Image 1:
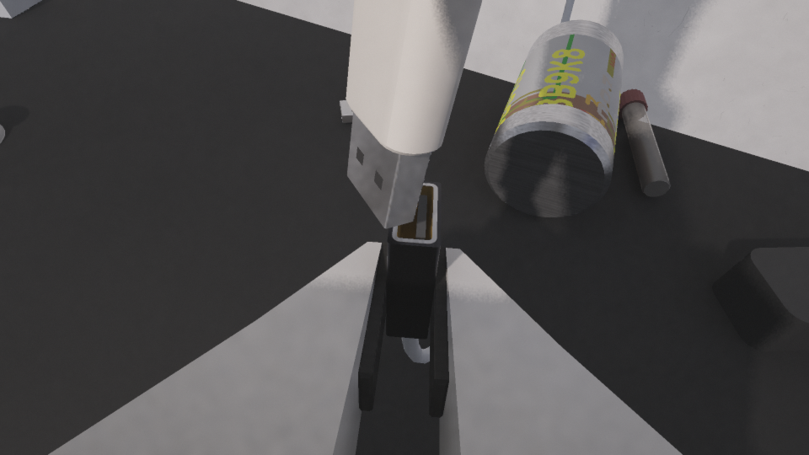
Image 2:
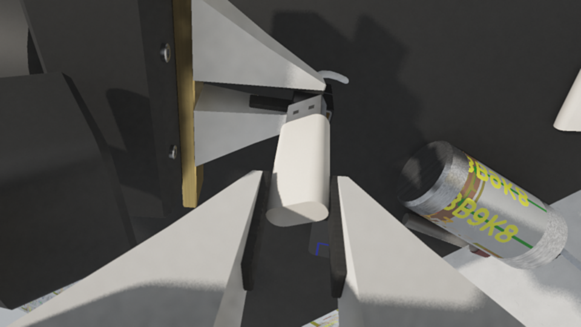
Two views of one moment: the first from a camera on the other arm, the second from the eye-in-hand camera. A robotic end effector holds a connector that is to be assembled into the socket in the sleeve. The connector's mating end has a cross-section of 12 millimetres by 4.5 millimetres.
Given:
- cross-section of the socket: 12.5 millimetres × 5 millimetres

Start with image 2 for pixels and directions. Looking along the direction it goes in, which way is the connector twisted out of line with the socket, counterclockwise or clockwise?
It's twisted 34° counterclockwise out of line.
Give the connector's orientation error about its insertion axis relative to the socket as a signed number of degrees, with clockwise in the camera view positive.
-34°
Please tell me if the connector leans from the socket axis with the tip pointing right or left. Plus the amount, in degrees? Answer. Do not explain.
Right, 1°
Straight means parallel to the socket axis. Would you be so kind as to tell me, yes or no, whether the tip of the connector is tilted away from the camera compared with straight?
No
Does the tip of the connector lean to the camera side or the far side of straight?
It leans to the camera side, by 8°.
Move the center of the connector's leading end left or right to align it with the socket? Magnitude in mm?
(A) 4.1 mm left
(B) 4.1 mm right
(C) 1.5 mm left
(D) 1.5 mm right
D
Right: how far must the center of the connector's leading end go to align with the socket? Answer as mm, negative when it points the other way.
1.5
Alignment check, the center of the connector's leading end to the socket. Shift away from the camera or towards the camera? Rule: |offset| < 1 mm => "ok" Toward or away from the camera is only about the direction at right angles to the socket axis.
Away
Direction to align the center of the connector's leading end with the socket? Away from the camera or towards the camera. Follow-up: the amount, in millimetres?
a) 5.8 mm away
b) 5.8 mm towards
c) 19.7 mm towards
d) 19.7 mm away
a
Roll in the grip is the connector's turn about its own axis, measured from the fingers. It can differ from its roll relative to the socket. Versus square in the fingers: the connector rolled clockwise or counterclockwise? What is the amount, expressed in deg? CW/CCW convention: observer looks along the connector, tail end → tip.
Counterclockwise, 26°
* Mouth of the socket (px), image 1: (416, 210)
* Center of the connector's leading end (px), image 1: (378, 198)
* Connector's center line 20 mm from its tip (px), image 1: (403, 55)
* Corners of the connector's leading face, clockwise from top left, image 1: (346, 175), (373, 170), (414, 222), (384, 230)
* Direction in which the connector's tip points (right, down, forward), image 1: [-0.18, 0.71, 0.68]
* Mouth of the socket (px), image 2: (311, 115)
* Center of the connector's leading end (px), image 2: (307, 105)
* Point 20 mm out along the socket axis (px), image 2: (310, 146)
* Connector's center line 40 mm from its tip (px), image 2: (297, 200)
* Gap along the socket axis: 3.9 mm
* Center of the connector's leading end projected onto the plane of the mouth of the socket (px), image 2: (307, 100)
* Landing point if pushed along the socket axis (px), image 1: (378, 218)
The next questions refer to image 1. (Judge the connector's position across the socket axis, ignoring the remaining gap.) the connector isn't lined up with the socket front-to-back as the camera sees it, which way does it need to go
back, away from the camera
